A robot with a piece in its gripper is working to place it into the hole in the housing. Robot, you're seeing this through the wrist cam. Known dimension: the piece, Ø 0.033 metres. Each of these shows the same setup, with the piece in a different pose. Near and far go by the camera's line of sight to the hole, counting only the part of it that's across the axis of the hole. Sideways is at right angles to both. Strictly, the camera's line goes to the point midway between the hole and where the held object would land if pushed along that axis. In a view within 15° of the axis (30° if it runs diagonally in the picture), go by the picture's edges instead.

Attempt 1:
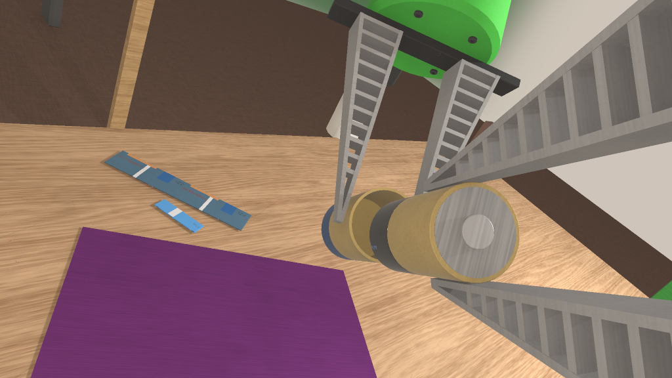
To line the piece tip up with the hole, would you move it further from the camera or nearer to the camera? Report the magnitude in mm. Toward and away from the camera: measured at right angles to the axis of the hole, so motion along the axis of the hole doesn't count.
0 mm
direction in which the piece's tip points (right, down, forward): [-0.24, 0.12, 0.96]
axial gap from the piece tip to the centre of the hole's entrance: 20 mm

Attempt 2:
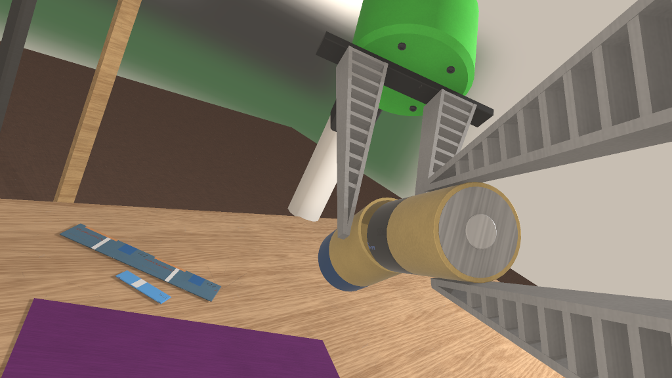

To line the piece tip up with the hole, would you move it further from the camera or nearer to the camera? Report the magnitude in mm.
further, 6 mm
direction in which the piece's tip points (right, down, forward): [-0.28, 0.13, 0.95]
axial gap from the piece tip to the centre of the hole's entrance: 14 mm

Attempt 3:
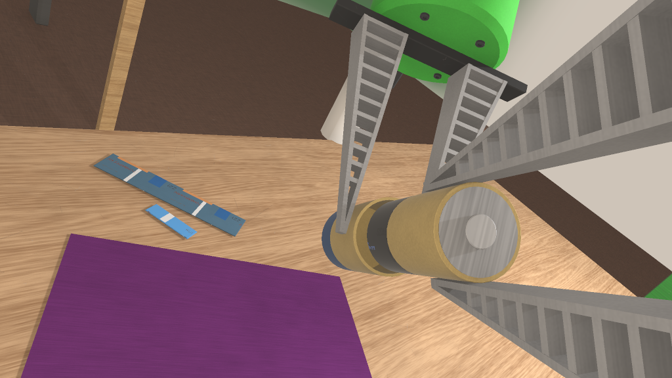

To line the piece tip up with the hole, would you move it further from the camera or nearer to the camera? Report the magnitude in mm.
0 mm
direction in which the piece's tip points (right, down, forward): [-0.28, 0.13, 0.95]
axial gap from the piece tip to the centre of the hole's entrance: 11 mm

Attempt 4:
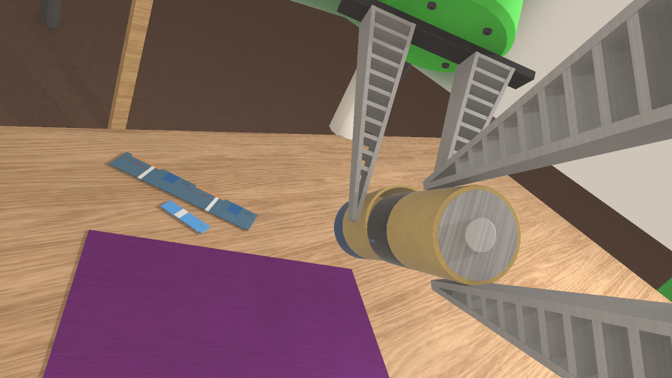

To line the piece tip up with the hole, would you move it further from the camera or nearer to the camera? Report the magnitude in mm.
further, 7 mm
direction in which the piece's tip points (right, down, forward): [-0.28, 0.05, 0.96]
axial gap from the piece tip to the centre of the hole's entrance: 12 mm

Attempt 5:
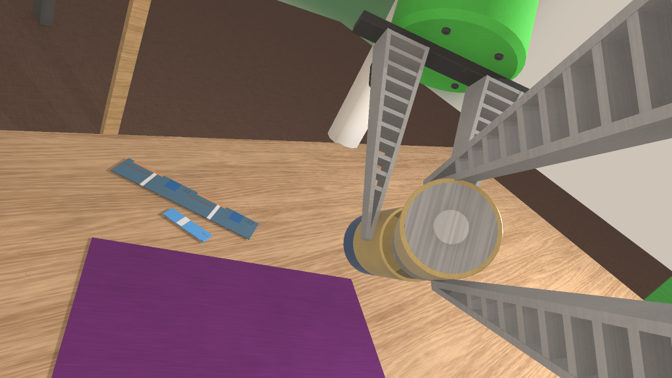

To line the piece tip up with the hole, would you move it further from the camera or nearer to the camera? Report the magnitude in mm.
further, 3 mm
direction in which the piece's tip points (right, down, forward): [0.08, 0.21, 0.97]
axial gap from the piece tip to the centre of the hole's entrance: 18 mm

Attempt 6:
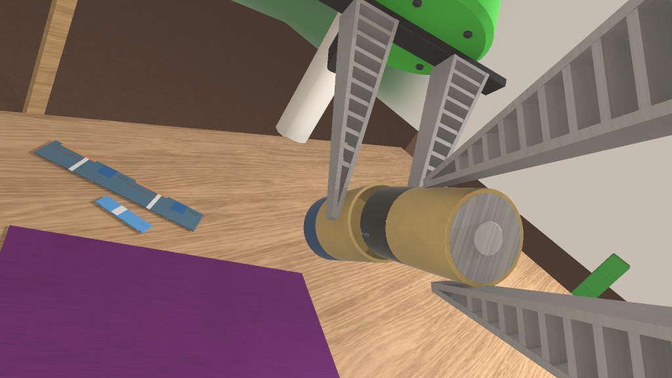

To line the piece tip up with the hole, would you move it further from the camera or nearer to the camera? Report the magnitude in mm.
further, 1 mm
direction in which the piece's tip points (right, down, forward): [-0.39, -0.02, 0.92]
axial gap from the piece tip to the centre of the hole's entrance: 8 mm

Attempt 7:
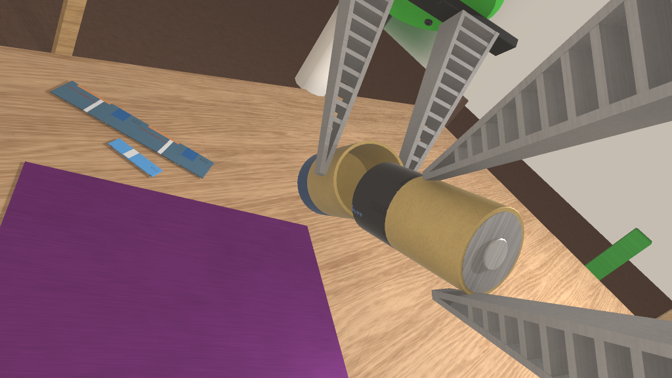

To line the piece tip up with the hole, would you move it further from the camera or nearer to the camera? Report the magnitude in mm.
further, 1 mm
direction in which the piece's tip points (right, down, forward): [-0.54, -0.29, 0.79]
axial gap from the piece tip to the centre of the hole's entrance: 12 mm

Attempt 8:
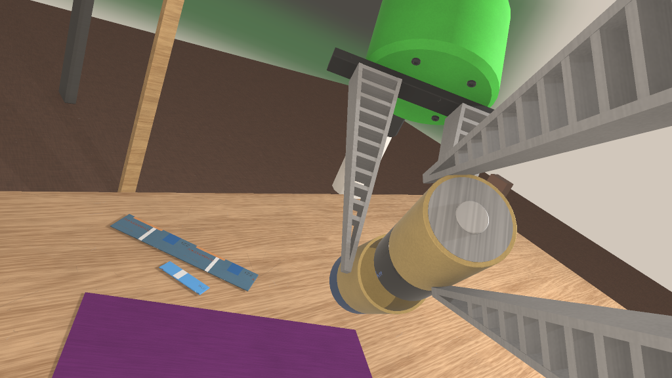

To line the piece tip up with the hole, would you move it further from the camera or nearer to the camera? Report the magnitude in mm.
nearer, 2 mm
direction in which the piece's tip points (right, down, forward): [-0.19, 0.41, 0.90]
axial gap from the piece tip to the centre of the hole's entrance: 13 mm
